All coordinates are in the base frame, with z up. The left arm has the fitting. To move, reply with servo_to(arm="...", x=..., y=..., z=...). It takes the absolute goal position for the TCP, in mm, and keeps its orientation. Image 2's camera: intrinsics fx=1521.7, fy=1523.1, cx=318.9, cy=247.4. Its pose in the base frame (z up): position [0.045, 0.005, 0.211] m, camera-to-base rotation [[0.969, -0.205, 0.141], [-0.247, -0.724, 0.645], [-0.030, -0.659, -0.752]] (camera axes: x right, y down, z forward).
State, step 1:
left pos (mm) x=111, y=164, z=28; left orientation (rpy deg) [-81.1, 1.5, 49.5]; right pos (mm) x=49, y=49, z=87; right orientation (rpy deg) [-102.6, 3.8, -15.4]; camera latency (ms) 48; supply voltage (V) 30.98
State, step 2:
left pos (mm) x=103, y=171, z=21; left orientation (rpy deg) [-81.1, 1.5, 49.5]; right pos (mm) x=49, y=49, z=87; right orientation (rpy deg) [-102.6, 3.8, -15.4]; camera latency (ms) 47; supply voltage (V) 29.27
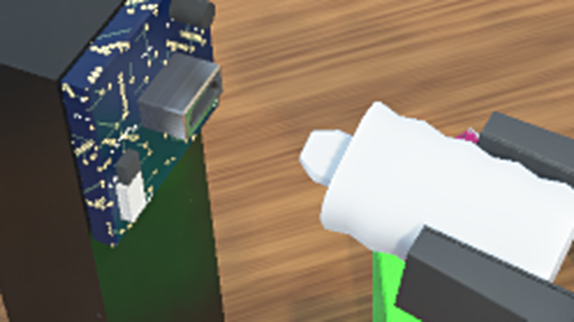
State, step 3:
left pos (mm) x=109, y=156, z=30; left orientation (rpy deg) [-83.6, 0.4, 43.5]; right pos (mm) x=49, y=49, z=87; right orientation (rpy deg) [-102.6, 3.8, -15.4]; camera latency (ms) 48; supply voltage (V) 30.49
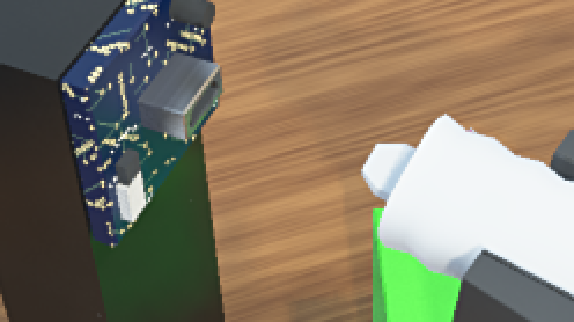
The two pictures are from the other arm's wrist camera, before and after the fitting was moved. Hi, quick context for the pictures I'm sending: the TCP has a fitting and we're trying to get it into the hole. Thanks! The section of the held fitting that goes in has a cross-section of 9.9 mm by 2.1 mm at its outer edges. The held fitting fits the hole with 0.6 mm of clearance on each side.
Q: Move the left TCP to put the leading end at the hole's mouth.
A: servo_to(arm="left", x=88, y=198, z=10)

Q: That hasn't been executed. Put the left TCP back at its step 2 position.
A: servo_to(arm="left", x=103, y=171, z=21)

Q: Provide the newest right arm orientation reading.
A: [-102.6, 3.8, -15.4]
